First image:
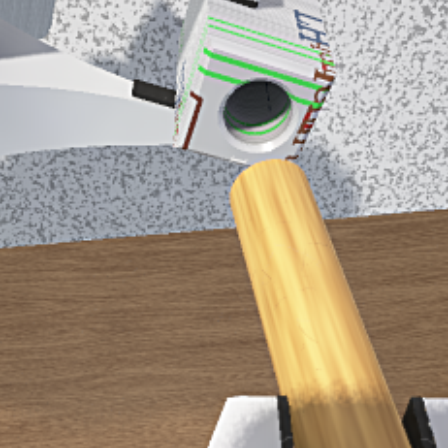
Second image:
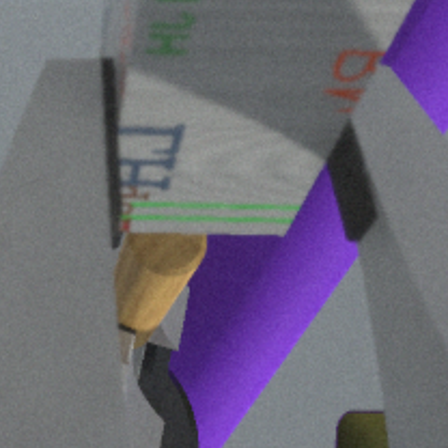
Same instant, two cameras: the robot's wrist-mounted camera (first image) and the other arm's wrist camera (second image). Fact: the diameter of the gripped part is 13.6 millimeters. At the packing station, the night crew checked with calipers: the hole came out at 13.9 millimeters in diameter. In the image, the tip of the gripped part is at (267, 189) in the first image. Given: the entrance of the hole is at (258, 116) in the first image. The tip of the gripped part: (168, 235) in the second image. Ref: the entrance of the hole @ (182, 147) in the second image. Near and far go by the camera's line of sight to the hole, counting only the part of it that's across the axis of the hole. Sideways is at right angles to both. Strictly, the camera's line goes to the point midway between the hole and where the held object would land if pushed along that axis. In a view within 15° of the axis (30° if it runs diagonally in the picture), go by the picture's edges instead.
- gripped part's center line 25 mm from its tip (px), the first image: (301, 293)
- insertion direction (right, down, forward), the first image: [0.01, -0.76, 0.65]
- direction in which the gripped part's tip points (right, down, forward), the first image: [-0.13, -0.78, 0.61]
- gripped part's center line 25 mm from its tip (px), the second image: (149, 273)
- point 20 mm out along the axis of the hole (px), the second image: (164, 213)
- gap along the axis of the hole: 27.1 mm
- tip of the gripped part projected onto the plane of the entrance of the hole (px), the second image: (193, 150)
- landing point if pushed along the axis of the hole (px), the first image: (259, 109)
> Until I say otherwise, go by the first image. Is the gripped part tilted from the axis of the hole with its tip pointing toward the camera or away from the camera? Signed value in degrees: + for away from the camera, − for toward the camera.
-4
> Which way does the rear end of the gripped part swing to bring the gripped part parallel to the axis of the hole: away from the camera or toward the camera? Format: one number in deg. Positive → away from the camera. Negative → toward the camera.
-4
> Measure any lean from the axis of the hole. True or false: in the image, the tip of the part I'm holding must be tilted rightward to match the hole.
True
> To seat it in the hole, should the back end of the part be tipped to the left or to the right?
left
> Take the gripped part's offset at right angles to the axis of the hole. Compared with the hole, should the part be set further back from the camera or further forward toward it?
Further back
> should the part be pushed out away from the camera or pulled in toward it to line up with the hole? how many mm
pushed out away from the camera, 1.6 mm
